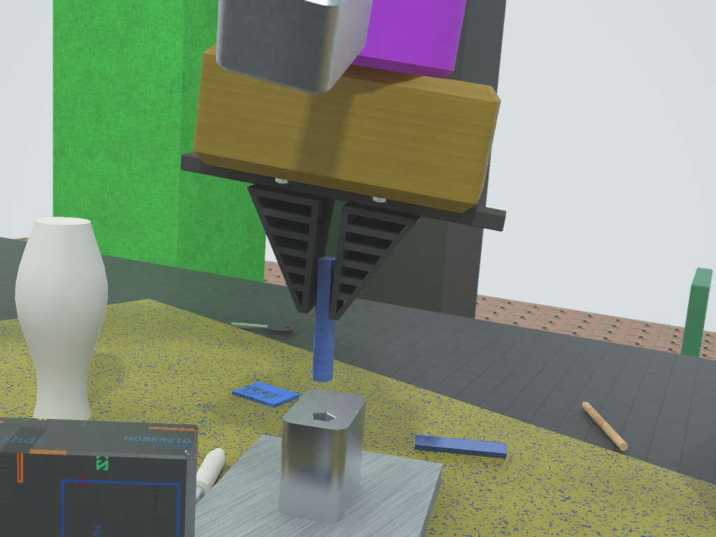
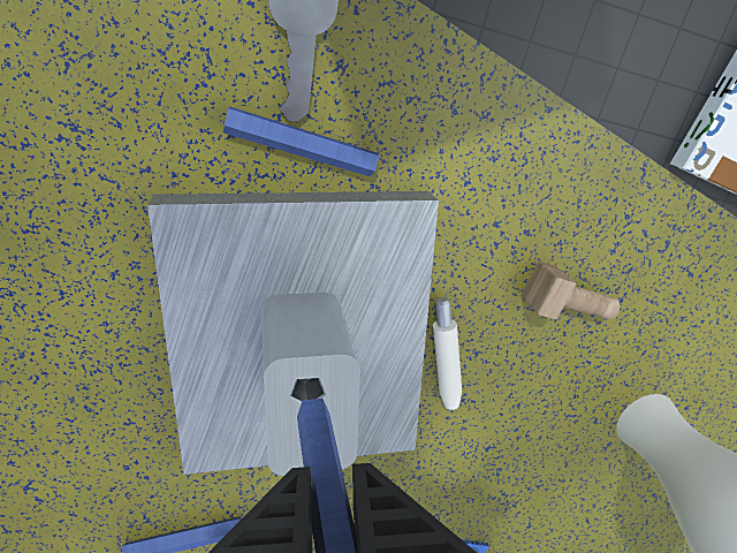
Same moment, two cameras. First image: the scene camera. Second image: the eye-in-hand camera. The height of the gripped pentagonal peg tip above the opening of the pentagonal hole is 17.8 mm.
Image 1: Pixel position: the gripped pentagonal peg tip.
(321, 378)
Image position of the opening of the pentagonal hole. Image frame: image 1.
(323, 416)
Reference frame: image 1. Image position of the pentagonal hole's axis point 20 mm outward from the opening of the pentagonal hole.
(326, 367)
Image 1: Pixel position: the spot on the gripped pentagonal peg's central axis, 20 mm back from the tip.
(323, 328)
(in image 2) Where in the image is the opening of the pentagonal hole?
(307, 391)
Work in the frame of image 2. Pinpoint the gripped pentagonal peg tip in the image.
(313, 410)
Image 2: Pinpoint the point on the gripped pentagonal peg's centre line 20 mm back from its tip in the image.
(323, 469)
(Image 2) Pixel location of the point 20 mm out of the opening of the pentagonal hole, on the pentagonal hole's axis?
(315, 440)
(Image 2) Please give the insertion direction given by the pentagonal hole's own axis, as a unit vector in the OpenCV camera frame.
[-0.19, -0.42, 0.89]
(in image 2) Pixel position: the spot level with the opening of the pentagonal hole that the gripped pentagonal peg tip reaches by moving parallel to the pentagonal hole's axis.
(306, 369)
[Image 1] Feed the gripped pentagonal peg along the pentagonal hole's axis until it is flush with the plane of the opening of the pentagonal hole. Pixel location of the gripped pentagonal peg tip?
(318, 423)
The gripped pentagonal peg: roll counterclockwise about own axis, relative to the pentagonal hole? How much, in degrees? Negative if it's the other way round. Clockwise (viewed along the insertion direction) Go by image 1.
1.9
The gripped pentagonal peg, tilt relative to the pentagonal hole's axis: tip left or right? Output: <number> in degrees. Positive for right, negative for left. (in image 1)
1.1
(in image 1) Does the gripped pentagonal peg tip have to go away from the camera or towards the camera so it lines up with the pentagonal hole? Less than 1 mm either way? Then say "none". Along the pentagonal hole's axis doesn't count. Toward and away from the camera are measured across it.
Away
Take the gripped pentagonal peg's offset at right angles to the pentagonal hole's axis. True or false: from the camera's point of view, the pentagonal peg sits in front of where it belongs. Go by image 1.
True
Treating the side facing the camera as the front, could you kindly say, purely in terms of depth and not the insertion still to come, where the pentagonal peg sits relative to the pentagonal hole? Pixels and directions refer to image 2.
In front of it
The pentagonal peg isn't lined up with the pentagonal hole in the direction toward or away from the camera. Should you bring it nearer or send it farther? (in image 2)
Farther
